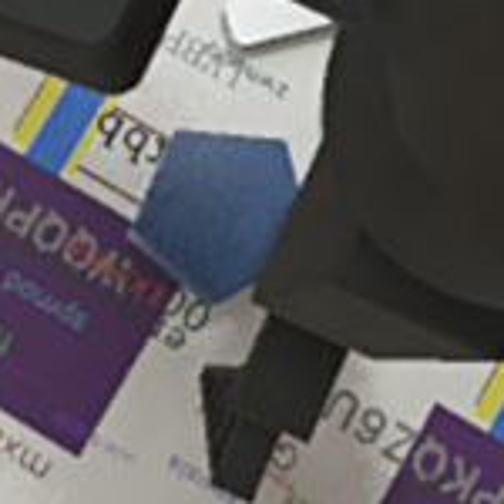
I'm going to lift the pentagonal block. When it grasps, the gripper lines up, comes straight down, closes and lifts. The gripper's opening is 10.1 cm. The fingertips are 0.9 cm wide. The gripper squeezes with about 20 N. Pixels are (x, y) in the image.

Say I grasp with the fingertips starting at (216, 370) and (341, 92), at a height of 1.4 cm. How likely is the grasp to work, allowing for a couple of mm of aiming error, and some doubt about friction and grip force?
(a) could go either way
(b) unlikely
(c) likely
b
